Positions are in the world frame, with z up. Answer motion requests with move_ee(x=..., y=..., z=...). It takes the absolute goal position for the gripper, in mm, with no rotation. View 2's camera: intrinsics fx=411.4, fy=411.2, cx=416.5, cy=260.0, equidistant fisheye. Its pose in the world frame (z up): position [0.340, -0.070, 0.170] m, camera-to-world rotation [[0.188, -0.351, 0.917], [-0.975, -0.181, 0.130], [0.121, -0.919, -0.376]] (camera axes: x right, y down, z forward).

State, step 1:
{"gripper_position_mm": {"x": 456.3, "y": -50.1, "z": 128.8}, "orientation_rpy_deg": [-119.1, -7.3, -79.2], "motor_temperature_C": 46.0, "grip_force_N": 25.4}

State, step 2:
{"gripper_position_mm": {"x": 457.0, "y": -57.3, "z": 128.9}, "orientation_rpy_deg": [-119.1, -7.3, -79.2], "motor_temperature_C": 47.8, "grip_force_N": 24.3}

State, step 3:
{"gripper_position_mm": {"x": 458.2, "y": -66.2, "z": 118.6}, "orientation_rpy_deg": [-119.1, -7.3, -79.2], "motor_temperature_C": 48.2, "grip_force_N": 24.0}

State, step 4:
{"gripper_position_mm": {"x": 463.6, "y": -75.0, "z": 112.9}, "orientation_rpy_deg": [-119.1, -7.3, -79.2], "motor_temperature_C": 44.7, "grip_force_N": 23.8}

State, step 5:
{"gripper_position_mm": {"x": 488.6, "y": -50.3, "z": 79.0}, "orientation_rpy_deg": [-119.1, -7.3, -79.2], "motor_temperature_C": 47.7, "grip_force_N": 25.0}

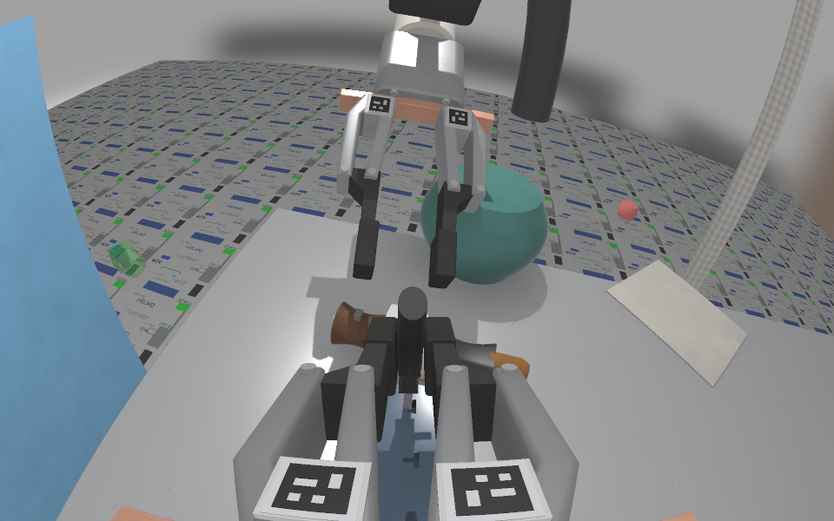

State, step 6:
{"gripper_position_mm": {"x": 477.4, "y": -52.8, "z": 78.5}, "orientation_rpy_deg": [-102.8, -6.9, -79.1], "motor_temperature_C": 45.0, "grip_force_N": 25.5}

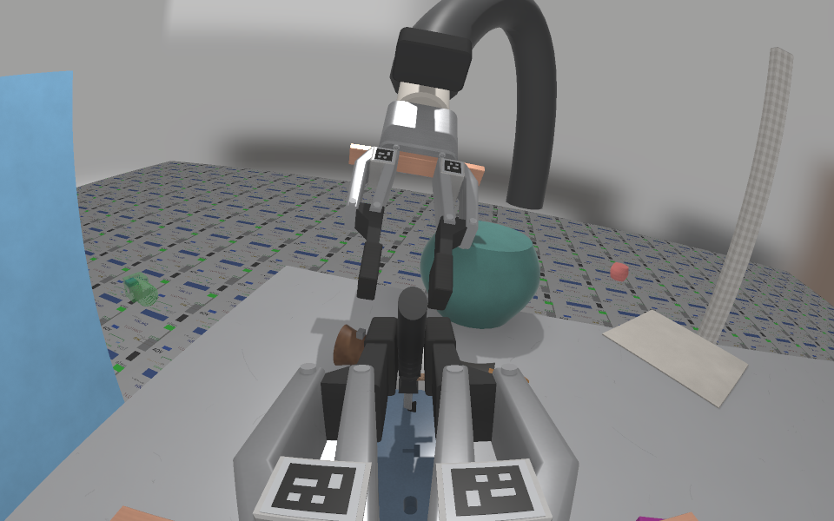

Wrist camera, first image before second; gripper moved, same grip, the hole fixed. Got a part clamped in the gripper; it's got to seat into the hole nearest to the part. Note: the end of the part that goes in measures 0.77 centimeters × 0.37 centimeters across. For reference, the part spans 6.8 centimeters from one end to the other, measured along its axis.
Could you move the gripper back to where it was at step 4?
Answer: move_ee(x=463.6, y=-75.0, z=112.9)

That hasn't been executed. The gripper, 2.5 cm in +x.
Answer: move_ee(x=502.4, y=-52.8, z=78.5)
